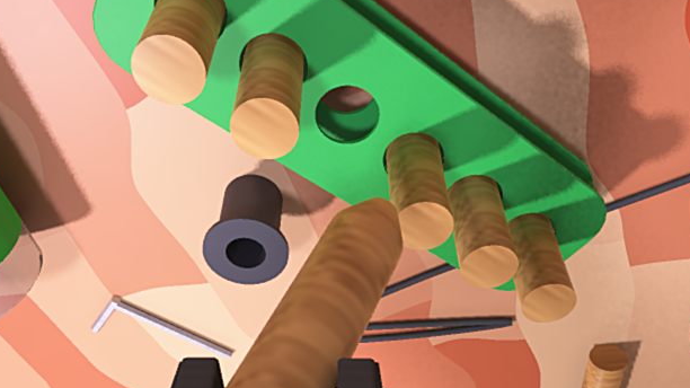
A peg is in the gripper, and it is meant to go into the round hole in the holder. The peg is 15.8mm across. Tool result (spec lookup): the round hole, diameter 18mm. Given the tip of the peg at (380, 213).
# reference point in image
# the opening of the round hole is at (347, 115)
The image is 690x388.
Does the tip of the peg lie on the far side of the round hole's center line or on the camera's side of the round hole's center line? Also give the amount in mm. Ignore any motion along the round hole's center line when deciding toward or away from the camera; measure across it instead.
8.1 mm to the camera's side

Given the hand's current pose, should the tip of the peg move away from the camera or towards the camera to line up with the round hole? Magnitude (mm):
8.1 mm away
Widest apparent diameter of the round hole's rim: 65 px
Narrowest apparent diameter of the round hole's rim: 58 px
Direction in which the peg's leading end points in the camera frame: [0.34, -0.65, 0.68]
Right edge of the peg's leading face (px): (398, 216)

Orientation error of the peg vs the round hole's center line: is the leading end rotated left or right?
Right

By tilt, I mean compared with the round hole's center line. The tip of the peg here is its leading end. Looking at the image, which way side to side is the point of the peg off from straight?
Right
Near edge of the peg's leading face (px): (380, 197)

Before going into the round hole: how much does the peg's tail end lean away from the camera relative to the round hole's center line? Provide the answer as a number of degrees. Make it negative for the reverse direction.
-2
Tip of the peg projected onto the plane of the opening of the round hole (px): (371, 87)

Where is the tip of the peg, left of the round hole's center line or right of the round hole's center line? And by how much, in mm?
6.8 mm right

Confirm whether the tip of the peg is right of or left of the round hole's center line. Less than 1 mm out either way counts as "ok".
Right
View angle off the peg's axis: 39 degrees
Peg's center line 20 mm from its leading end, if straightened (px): (384, 277)
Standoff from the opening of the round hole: 55.5 mm
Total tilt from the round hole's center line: 21 degrees
